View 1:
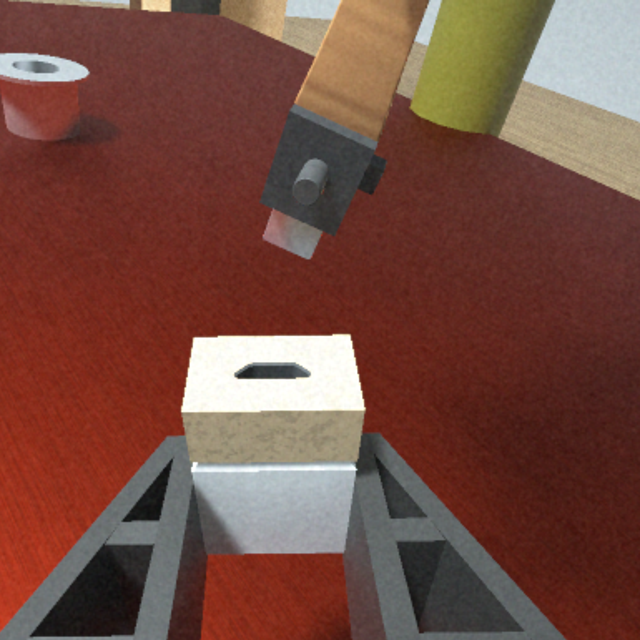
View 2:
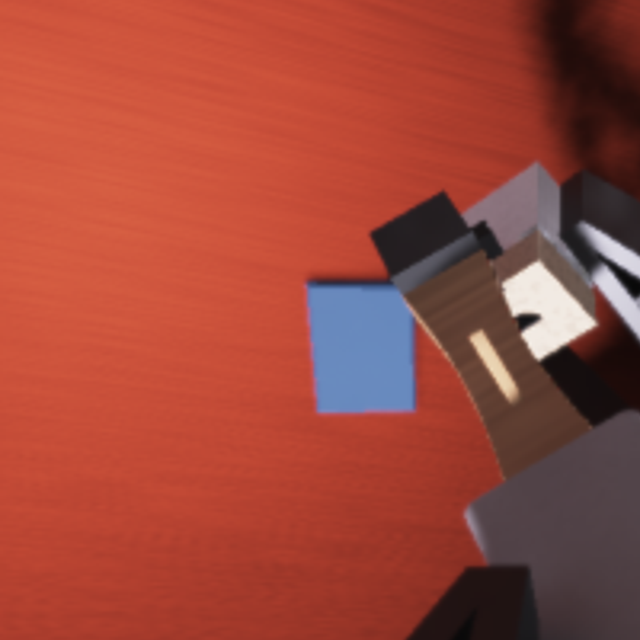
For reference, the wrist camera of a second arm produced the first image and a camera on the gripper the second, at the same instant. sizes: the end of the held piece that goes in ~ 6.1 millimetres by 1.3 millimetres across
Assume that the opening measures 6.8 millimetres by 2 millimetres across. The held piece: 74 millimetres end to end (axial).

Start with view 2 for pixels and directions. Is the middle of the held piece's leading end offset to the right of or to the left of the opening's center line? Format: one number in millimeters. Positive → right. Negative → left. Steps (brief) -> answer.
Tip at x=409, y=216, opening at x=514, y=326
Gap along the axis ≈ 2.9 mm
Pushed straight in, it lands at x=412, y=201
Its miss has a component of 112.2 px left
Scale that way ≈ 9.05 px/mm
Offset = 112.2 / 9.05 = 12.4 mm
So: -12.4
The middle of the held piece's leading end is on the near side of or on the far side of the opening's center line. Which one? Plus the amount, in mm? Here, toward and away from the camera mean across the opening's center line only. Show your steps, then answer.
View 2: tip at x=409, y=216, opening at x=514, y=326
View 1: tip at x=287, y=247, opening at x=272, y=370
Let g be the gap along the axis, d the offset away from view 2's camera, and s the offset to the right in view 2
s ≈ -12.4 mm
In view 2 it looks -11.0 mm out along the axis: 0.6 g + 0.8 d + 0.07 s = -11.0
In view 1 it looks 14.5 mm out along the axis: 0.78 g - 0.44 d - 0.45 s = 14.5
Solving: g = 3.0 mm, d = -14.9 mm
So: Near side, 14.9 mm
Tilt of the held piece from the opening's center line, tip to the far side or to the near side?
Far side
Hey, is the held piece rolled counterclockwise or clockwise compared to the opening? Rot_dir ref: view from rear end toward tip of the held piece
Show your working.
Across its tip, its midline runs from x=385, y=230 to x=434, y=202
Matched to the opening, that would run from x=389, y=235 to x=430, y=196
So it's rolled about 15° clockwise
So: Clockwise
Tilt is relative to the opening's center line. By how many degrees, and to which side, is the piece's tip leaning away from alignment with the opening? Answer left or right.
18 degrees, left
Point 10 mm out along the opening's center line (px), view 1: x=271, y=275
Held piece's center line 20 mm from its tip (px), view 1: x=359, y=66
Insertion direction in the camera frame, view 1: [0.01, 0.74, 0.67]
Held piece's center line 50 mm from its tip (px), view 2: x=583, y=513
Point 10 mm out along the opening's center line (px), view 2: x=513, y=380
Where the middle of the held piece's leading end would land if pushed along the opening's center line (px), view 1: x=287, y=269
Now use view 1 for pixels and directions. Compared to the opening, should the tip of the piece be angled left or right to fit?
Right.
